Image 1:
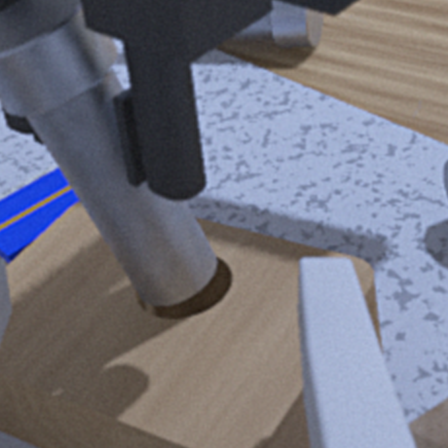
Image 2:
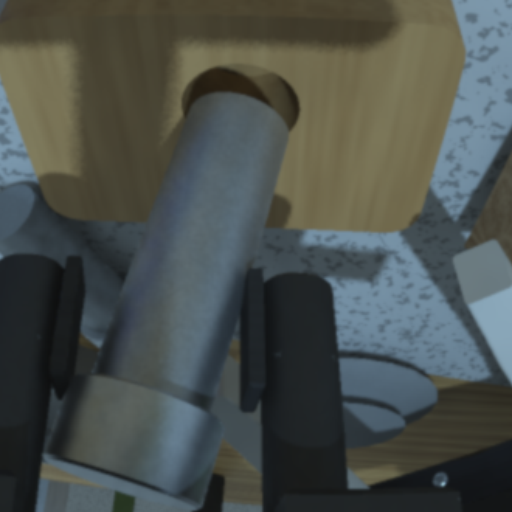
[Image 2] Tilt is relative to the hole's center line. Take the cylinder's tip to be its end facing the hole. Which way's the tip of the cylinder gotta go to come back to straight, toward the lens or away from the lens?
Away

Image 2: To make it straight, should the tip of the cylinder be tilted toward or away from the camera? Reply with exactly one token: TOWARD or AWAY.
AWAY

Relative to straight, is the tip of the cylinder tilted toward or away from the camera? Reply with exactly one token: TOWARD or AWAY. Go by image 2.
TOWARD

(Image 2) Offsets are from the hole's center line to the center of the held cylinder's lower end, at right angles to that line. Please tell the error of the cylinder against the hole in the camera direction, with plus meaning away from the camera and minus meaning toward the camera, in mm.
+1.0 mm

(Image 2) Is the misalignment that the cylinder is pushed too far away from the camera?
Yes

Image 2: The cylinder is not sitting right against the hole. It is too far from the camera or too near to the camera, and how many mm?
Too far from the camera, by 1.0 mm.

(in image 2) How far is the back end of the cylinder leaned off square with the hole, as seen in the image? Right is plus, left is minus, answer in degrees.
-11°

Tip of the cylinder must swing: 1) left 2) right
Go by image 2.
1

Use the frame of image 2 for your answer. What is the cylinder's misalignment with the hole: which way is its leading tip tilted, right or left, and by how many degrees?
Right, 11 degrees
